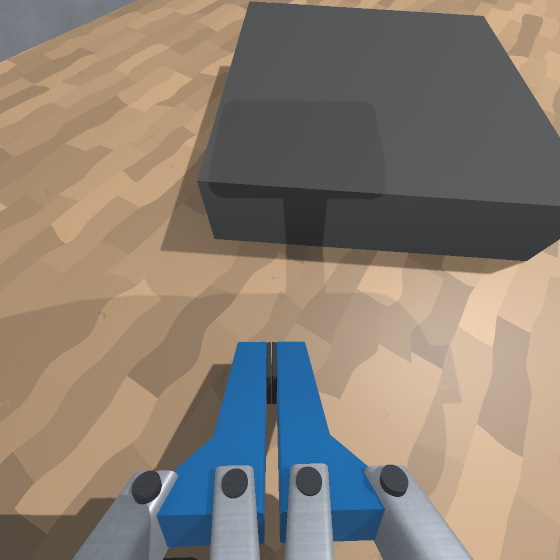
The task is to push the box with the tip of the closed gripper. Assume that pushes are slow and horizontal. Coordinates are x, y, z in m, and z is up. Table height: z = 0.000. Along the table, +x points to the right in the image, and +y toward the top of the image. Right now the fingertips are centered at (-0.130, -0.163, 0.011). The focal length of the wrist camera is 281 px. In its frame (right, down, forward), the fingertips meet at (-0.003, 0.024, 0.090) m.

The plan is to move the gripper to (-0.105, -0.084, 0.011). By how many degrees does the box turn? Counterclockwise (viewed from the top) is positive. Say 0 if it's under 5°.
0

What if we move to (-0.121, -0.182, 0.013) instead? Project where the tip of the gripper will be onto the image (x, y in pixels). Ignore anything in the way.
(300, 419)

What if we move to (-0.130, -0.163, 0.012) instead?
(271, 354)
